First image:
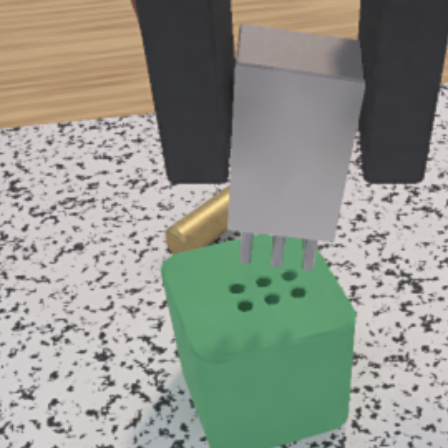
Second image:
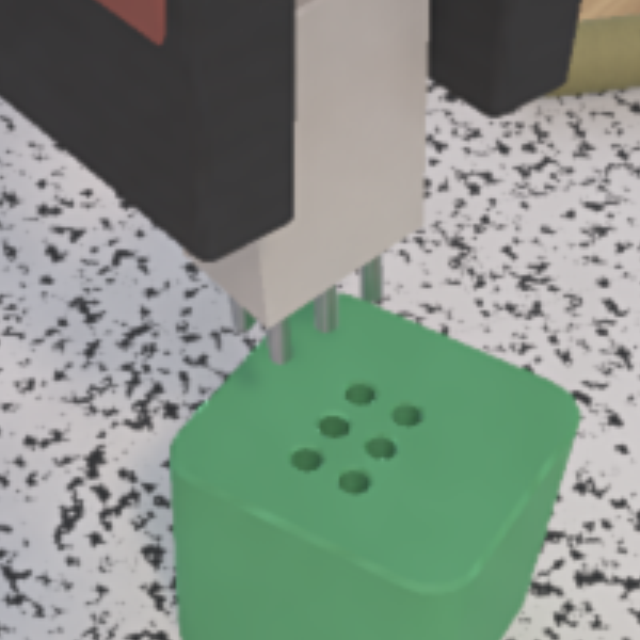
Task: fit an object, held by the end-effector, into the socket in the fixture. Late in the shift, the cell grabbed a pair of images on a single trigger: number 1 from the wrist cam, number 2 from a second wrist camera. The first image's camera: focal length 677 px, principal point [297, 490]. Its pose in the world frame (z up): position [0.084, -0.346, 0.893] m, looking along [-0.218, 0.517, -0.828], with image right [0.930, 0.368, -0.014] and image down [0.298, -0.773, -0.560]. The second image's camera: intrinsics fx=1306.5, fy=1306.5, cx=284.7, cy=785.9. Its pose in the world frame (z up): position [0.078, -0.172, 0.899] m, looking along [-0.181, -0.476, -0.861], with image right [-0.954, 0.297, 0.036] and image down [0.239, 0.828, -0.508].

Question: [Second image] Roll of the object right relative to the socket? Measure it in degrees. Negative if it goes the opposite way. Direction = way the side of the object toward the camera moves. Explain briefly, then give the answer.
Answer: Across its tip, its midline runs from [256, 342] to [358, 274]
Matched to the socket, that would run from [273, 353] to [341, 264]
So it's rolled about 20° left
=> -20
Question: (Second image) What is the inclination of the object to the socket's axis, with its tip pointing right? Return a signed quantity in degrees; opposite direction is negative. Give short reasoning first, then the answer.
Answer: Tip at [308, 308]
10 mm back along its center line: [300, 213]
If it were straight, that would be at [314, 205]
The difference has a component of 13.0 px left
At about 12.53 px/mm, that's 13.0 / 12.53 = 1.0 mm
Its top leans asin(1.0 / 10) = 6° that way, so its tip points right
=> 6
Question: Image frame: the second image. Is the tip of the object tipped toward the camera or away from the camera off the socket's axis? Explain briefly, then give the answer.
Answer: Tip at [308, 308]
10 mm back along its center line: [300, 213]
If it were straight, that would be at [314, 205]
The difference has a component of 7.7 px toward the camera
At about 7.97 px/mm, that's 7.7 / 7.97 = 1.0 mm
Its top leans asin(1.0 / 10) = 6° that way, so its tip points away from the camera
=> Away
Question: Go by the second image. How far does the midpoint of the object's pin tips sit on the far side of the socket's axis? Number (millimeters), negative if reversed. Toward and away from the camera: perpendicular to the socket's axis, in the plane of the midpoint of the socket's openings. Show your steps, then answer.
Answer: The second image: tip at [308, 308], socket at [357, 435]
The first image: tip at [276, 253], socket at [267, 289]
Let g be the gap along the axis, d the offset away from the second image's camera, and s the offset to the right in the second image
s ≈ -5.4 mm
In the second image it looks 10.1 mm out along the axis: 0.72 g + 0.7 d + 0.02 s = 10.1
In the first image it looks 5.6 mm out along the axis: 0.77 g - 0.43 d + 0.47 s = 5.6
Solving: g = 11.9 mm, d = 2.4 mm
=> 2.4
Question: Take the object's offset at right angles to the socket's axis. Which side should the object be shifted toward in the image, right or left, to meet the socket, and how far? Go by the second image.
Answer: Right, 5.4 mm
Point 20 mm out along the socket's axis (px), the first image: [261, 188]
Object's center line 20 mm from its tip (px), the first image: [291, 133]
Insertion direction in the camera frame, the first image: [0.01, 0.56, 0.83]
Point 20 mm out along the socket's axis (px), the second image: [378, 250]
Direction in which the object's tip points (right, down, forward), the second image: [0.07, 0.43, 0.90]
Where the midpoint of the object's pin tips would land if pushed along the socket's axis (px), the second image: [301, 411]
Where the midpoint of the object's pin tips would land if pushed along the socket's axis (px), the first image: [279, 309]
